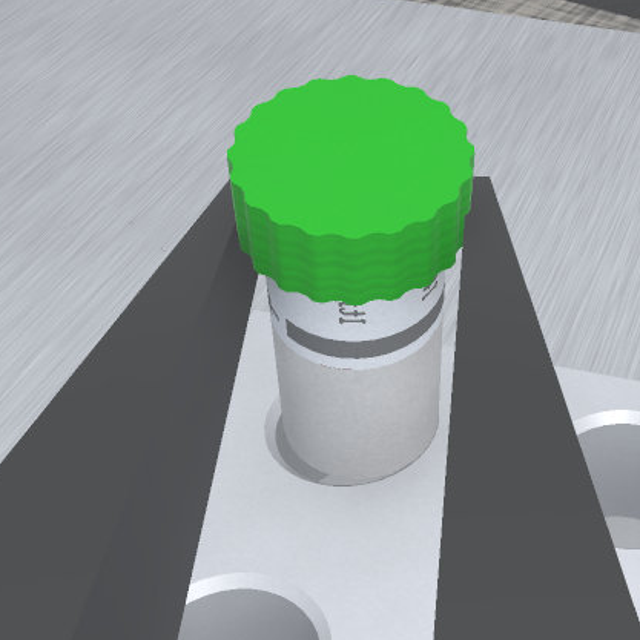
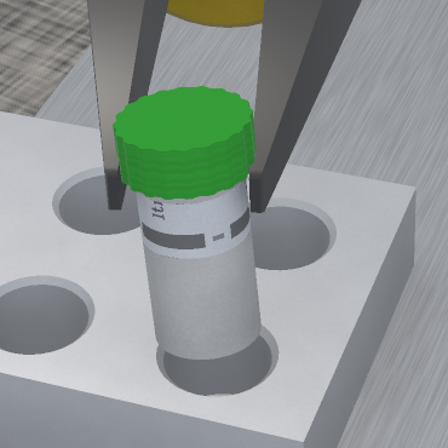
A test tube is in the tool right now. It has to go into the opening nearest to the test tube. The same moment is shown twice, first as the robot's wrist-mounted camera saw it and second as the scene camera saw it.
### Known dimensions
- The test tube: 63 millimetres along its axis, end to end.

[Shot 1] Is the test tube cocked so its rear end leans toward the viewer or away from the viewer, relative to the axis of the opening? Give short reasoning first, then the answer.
Tip at (361, 416)
50 mm back along its center line: (354, 218)
If it were straight, that would be at (335, 186)
The difference has a component of 29.7 px toward the viewer
At about 3.76 px/mm, that's 29.7 / 3.76 = 7.9 mm
Its rear end leans asin(7.9 / 50) = 9° that way, so its tip points away from the viewer
Final answer: toward
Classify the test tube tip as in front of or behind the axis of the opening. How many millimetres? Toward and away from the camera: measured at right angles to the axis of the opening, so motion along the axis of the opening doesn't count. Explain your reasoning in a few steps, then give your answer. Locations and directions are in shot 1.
Shot 1: tip at (361, 416), opening at (352, 419)
Shot 2: tip at (208, 332), opening at (217, 353)
Let g be the gap along the axis, d the offset away from shot 1's camera, and s the offset to the right in shot 1
s ≈ 1.7 mm
In shot 1 it looks 0.4 mm out along the axis: 0.7 g + 0.71 d = 0.4
In shot 2 it looks 5.5 mm out along the axis: 0.74 g - 0.67 d - 0.05 s = 5.5
Solving: g = 4.3 mm, d = -3.6 mm
Final answer: in front, 3.6 mm
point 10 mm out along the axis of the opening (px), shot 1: (347, 380)
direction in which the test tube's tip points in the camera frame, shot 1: [-0.07, 0.70, 0.71]
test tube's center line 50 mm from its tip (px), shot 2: (188, 165)
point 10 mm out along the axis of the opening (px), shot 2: (215, 325)
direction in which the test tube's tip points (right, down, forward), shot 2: [0.12, 0.88, 0.46]
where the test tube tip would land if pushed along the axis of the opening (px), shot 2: (209, 344)
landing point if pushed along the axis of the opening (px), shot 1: (363, 432)
